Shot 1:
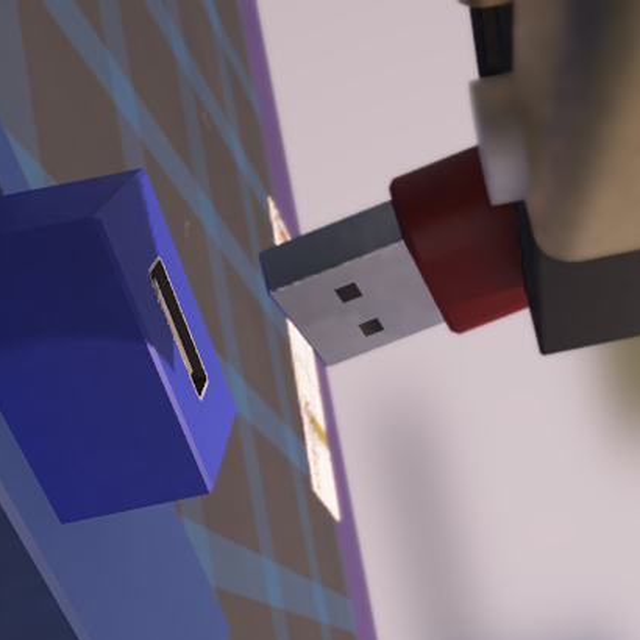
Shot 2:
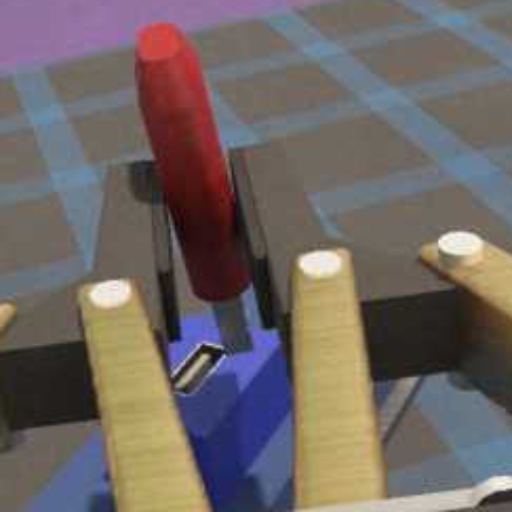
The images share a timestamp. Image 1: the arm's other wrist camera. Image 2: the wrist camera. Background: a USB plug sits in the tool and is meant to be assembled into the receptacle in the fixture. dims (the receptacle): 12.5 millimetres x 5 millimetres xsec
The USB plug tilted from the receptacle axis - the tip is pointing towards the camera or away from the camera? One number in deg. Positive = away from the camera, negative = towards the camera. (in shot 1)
+3
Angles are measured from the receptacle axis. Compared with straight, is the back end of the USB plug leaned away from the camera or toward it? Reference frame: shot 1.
Toward the camera
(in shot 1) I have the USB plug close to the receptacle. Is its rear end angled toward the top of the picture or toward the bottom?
Top
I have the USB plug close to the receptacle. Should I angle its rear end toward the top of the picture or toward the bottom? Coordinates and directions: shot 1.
Bottom
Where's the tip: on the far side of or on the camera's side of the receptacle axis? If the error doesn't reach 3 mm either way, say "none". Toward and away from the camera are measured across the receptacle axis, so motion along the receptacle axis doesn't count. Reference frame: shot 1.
camera's side
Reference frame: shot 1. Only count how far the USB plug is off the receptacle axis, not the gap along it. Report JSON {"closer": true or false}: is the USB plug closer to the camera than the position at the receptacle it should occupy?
{"closer": true}
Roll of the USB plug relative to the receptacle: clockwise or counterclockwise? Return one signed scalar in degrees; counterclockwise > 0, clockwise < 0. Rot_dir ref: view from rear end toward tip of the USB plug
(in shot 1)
+35
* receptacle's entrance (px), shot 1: (179, 329)
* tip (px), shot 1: (293, 313)
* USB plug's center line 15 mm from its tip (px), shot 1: (454, 250)
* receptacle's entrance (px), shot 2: (196, 368)
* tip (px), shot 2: (235, 326)
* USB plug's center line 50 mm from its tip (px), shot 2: (160, 48)
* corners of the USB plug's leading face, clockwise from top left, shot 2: (216, 302), (244, 296), (255, 351), (225, 357)
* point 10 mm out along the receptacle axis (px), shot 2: (188, 317)
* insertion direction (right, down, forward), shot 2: [0.16, 0.92, 0.36]
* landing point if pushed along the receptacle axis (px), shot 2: (244, 394)
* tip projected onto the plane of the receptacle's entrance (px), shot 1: (147, 343)
